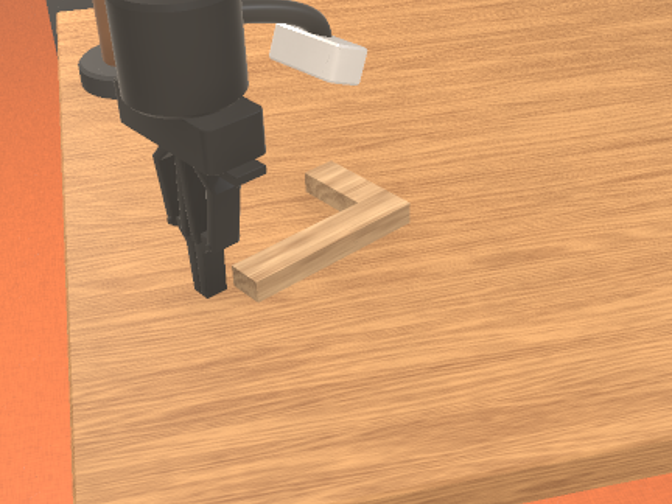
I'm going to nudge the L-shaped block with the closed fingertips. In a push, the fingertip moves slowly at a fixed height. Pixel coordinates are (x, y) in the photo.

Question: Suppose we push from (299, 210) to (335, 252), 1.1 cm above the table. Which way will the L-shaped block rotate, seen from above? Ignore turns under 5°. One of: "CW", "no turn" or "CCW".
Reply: CCW
